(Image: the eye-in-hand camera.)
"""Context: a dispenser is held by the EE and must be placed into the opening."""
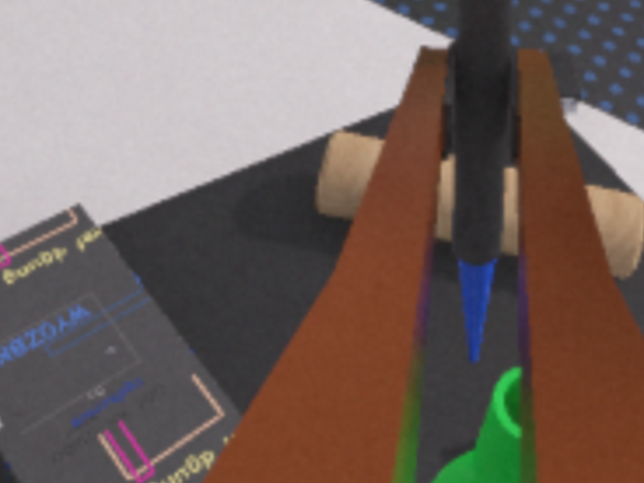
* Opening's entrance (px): (533, 403)
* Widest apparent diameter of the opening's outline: 63 px
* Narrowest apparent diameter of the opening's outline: 55 px
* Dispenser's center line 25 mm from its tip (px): (477, 244)
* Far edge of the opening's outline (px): (542, 377)
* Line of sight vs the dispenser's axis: 46°
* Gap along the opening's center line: 8.9 mm
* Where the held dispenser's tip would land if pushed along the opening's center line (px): (464, 387)
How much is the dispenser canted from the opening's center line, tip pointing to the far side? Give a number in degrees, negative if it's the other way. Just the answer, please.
-11
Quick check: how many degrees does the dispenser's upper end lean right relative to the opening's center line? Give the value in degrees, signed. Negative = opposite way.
-13
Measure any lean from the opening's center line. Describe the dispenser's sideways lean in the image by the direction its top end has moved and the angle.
Left, 13°
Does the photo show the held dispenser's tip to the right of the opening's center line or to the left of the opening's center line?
Left
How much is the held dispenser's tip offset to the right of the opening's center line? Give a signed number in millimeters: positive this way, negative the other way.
-12.6
